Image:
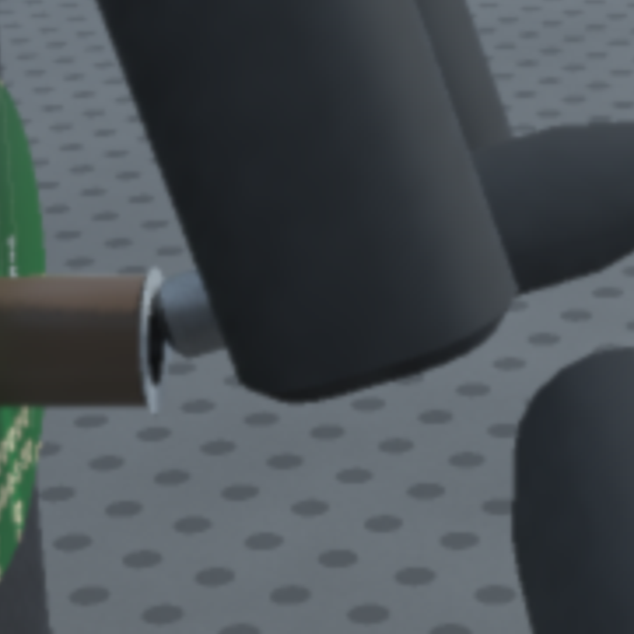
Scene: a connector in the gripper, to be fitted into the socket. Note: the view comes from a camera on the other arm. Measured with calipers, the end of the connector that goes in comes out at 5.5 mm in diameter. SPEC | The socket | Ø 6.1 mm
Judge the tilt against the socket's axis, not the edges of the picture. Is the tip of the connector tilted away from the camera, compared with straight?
Yes

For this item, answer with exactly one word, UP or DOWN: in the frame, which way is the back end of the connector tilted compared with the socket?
UP

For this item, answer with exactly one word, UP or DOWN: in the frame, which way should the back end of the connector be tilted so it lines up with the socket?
DOWN

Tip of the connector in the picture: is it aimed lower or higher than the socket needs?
lower

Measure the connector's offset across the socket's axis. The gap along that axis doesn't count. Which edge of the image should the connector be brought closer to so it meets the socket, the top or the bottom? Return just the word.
bottom
